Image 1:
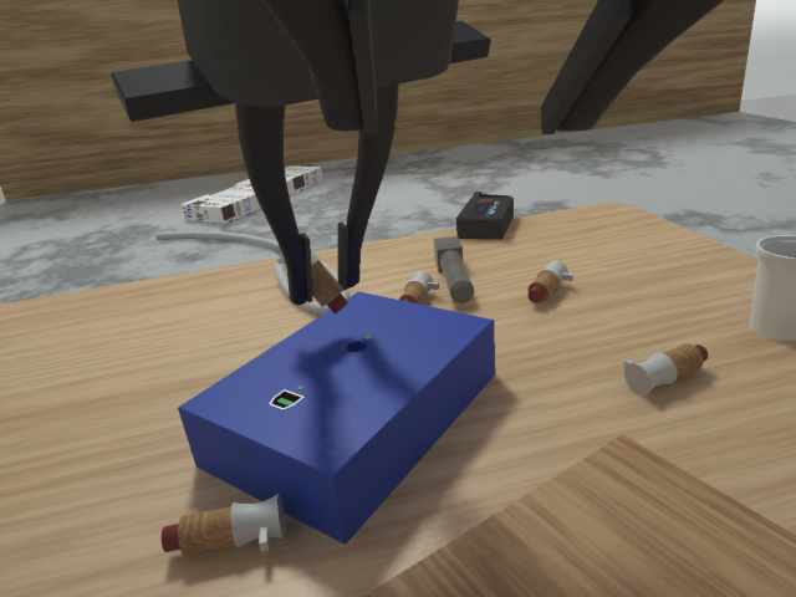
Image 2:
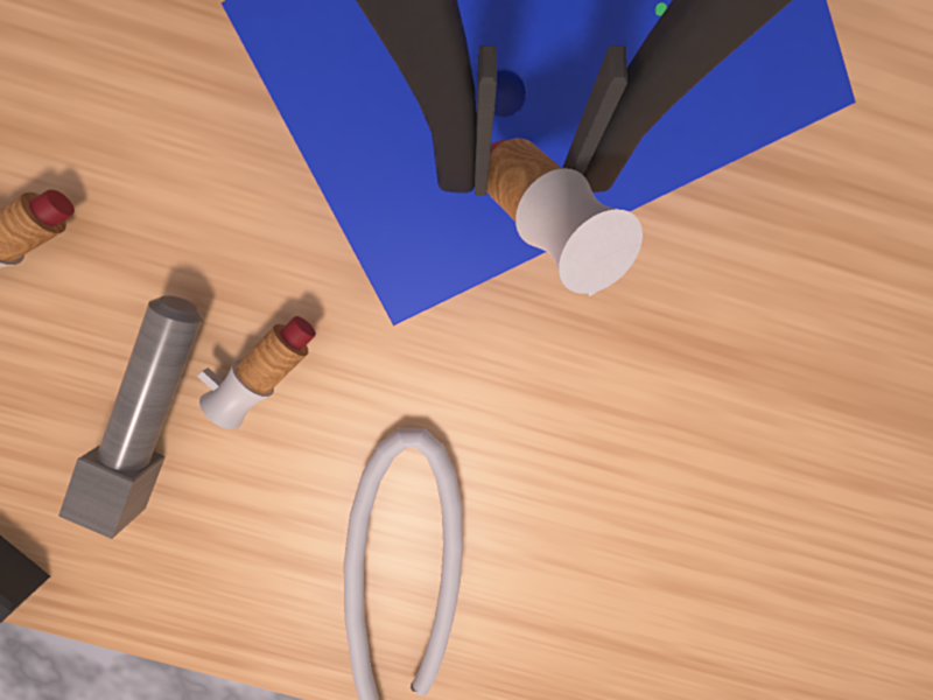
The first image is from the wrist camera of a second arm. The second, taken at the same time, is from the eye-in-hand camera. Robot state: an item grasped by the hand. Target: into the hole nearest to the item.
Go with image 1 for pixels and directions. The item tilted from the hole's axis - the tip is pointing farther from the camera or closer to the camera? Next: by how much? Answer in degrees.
Closer, 17°
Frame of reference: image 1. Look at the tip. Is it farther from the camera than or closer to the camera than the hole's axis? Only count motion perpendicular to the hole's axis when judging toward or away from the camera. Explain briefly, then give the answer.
Tip at (341, 308), hole at (356, 346)
Gap along the axis ≈ 11.1 mm
Pushed straight in, it lands at (345, 332)
Its miss has a component of 15.0 px farther from the camera
Scale that way ≈ 1.23 px/mm
Offset = 15.0 / 1.23 = 12.2 mm
Answer: Farther
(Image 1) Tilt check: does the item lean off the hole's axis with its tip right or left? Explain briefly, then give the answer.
Tip at (341, 308)
10 mm back along its center line: (325, 288)
If it were straight, that would be at (337, 285)
The difference has a component of 13.3 px left
At about 2.6 px/mm, that's 13.3 / 2.6 = 5.1 mm
Its tail end leans asin(5.1 / 10) = 31° that way, so its tip points right
Answer: Right
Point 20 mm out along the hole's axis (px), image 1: (349, 299)
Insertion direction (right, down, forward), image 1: [0.09, 0.90, 0.43]
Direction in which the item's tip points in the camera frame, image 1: [0.62, 0.77, 0.17]
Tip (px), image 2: (499, 159)
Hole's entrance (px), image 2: (504, 93)
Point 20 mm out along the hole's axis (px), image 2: (508, 68)
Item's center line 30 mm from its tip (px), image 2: (586, 240)
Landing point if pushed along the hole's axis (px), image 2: (498, 163)
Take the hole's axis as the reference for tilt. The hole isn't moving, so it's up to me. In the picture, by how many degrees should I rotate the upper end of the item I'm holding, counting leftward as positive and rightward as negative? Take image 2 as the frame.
23°
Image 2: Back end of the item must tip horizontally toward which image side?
Left
